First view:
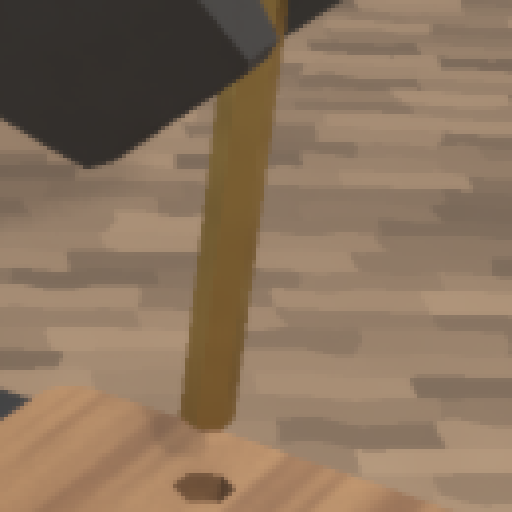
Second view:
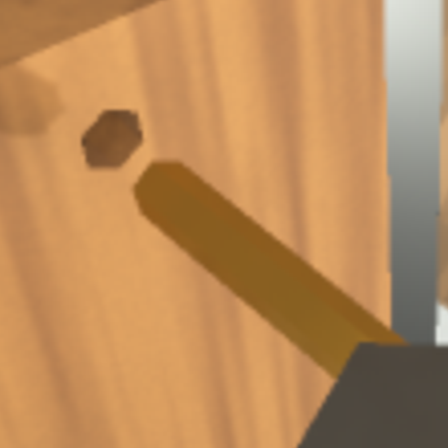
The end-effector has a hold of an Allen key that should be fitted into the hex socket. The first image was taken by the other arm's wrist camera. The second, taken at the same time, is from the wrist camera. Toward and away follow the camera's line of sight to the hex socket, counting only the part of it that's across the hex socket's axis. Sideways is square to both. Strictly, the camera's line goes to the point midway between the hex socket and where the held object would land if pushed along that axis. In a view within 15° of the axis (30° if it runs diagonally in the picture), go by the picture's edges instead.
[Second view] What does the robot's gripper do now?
Swing the Allen key's tail end 3° down in the image and 4° farther from the camera, pivoting on its leading end. Turn it 5° clockwise, as seen from its tail end. Then slide it straight in.
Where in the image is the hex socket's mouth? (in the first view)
(204, 487)
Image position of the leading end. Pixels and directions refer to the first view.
(206, 421)
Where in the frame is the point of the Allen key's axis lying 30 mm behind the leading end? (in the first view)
(248, 82)
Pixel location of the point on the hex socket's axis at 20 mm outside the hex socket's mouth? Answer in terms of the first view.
(217, 279)
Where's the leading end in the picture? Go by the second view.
(157, 185)
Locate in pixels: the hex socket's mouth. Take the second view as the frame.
(112, 139)
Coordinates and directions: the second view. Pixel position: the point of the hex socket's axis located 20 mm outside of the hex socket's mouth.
(275, 293)
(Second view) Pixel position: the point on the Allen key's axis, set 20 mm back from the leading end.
(330, 328)
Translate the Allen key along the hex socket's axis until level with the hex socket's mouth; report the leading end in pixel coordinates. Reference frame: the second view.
(108, 139)
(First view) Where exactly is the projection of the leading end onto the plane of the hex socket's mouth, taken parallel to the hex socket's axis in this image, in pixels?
(202, 485)
